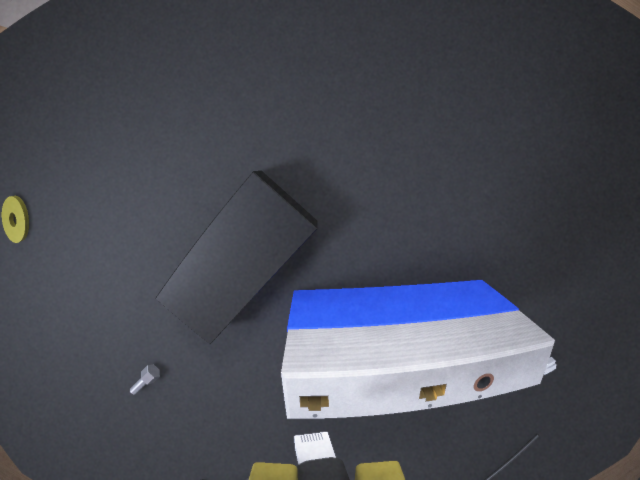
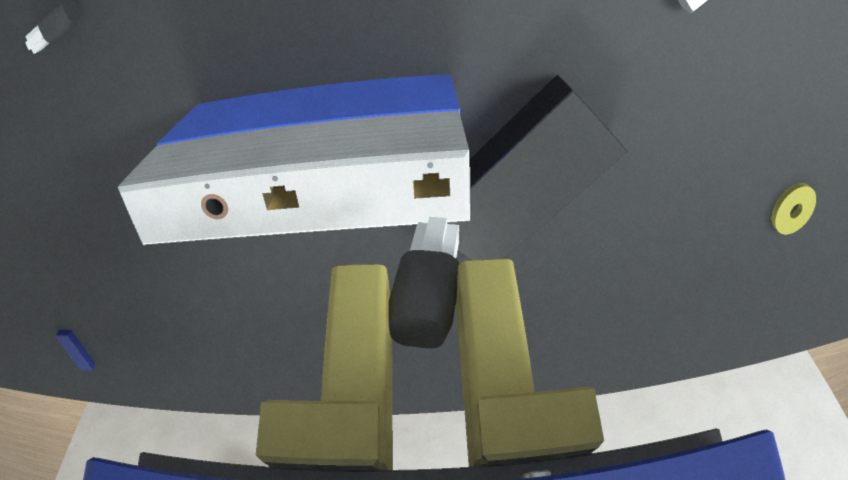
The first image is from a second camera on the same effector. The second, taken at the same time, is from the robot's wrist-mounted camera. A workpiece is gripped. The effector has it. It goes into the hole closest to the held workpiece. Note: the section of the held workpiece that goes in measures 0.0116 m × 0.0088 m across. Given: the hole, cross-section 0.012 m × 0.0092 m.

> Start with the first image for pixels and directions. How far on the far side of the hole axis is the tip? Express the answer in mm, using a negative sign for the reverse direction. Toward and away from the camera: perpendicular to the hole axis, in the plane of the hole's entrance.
-1
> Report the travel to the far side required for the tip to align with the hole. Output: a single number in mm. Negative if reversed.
+1
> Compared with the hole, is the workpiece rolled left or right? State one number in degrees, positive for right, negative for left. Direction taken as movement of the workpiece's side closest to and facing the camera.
+2
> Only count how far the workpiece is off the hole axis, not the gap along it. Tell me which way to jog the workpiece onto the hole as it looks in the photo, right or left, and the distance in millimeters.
Right, 1 millimeter
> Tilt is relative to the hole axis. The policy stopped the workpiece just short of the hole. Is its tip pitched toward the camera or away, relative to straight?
Its tip is pitched away from the camera.
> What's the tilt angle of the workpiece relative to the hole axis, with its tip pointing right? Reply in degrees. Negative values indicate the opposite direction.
-11
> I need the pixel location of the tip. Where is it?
(310, 439)
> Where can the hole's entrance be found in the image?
(314, 401)
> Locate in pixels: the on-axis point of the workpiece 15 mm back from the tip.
(319, 470)
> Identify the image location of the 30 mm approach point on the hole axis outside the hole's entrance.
(313, 458)
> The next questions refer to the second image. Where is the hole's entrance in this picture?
(431, 188)
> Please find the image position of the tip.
(438, 231)
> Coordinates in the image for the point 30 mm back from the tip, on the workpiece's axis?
(421, 312)
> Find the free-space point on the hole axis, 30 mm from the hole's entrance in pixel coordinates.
(436, 244)
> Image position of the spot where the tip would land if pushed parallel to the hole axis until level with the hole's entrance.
(435, 191)
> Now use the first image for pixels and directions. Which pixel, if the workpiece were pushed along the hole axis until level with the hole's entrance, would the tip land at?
(311, 399)
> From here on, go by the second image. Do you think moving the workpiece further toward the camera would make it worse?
No
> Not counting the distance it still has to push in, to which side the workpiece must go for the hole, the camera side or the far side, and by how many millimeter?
To the camera side, 1 mm.
